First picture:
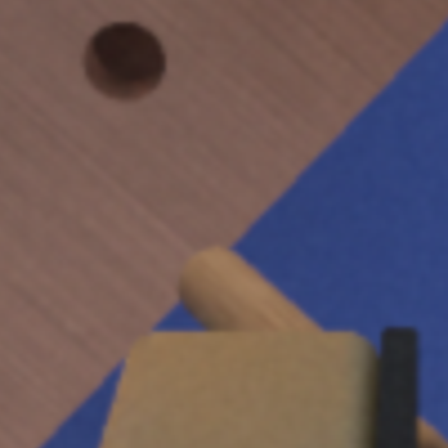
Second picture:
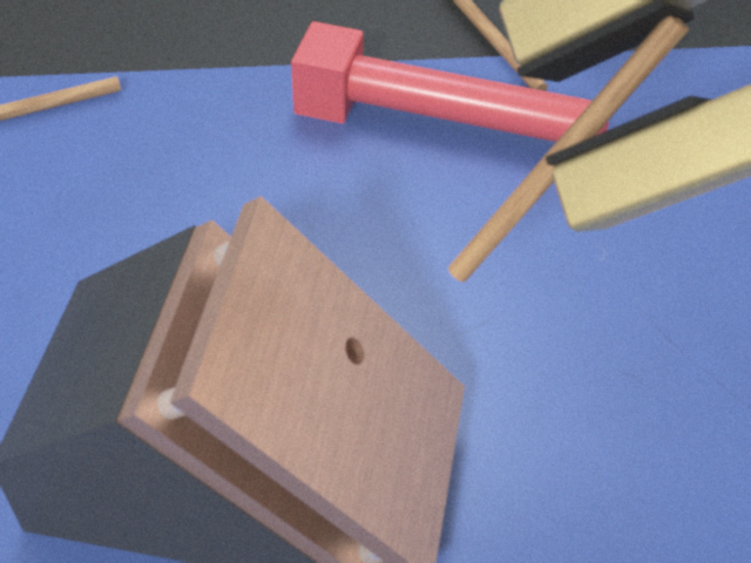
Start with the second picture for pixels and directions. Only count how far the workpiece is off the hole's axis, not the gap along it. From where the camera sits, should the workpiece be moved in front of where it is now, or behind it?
in front
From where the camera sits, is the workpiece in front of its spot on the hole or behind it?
behind
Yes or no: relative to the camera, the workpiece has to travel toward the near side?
Yes
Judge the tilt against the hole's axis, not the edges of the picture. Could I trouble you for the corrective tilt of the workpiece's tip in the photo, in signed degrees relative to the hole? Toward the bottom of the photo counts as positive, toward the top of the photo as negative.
-25°
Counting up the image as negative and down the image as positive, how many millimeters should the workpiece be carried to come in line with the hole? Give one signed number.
+7.2 mm
